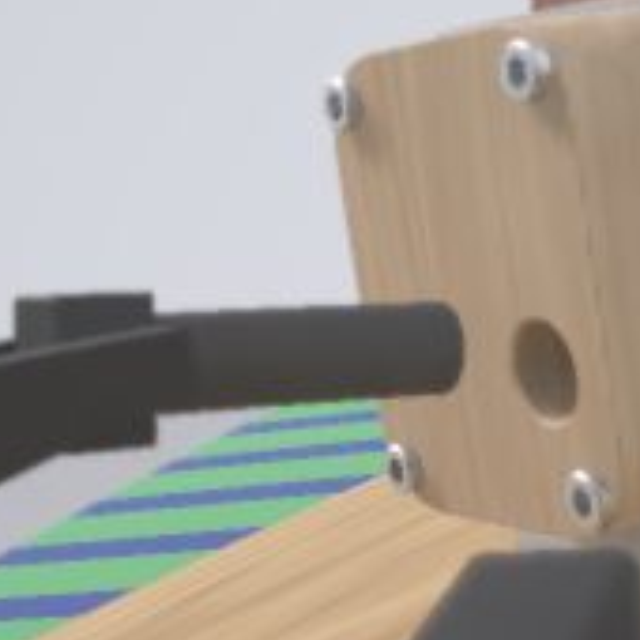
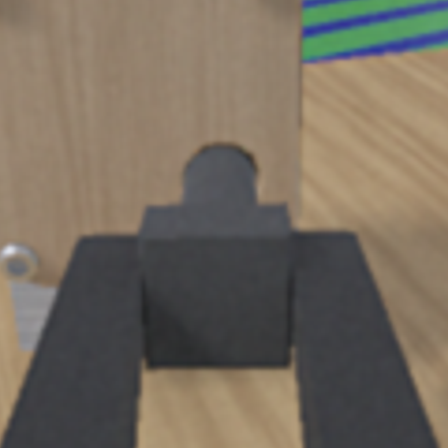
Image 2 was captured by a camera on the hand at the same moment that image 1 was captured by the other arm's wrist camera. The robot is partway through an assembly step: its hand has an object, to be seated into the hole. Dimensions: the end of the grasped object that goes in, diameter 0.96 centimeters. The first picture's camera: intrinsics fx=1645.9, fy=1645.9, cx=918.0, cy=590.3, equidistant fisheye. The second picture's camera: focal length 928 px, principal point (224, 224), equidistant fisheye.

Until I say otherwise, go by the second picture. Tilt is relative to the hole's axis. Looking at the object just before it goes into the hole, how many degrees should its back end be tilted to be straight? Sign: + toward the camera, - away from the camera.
-11°
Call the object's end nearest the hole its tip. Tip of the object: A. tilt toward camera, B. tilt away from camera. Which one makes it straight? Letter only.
A
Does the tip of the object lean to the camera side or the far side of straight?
It leans to the far side, by 11°.
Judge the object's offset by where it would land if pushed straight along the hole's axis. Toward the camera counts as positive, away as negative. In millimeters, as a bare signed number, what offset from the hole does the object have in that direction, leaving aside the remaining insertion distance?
5.5
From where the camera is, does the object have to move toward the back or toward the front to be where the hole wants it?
back
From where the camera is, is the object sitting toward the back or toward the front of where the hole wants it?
front
